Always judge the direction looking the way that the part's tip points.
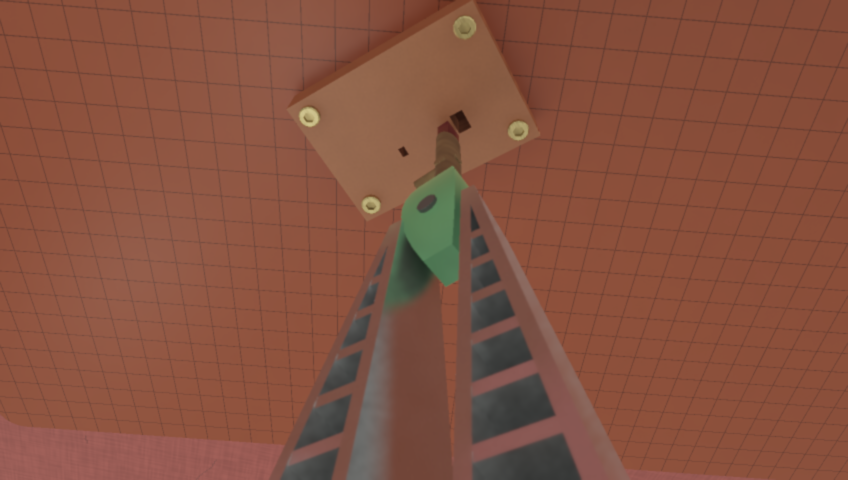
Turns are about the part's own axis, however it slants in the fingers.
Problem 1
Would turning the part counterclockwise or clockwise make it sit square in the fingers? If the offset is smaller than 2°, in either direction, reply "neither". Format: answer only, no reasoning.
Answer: clockwise
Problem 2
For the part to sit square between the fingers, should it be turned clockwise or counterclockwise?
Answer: clockwise
